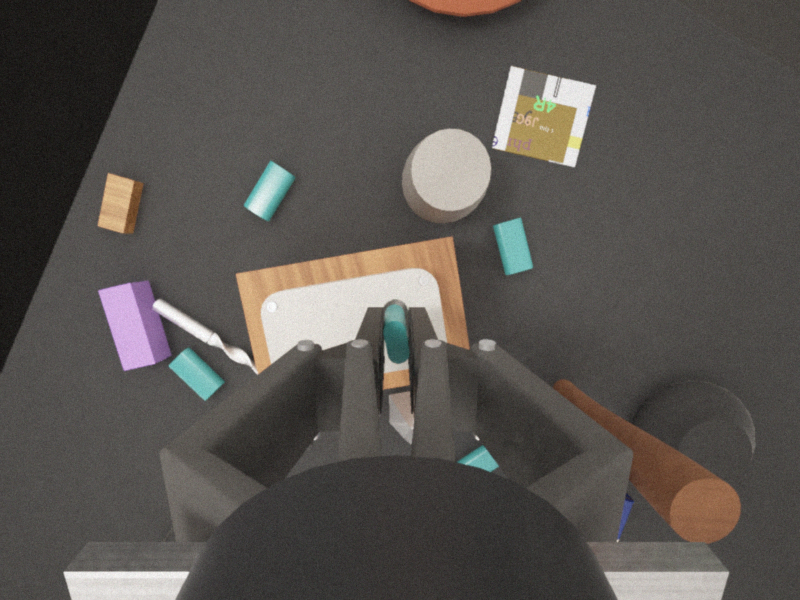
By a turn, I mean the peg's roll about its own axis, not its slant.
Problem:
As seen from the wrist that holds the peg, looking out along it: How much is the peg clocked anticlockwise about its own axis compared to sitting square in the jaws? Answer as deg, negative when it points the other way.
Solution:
10
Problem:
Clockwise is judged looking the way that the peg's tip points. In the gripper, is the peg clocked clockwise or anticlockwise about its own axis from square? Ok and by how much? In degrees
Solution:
Anticlockwise, 10°
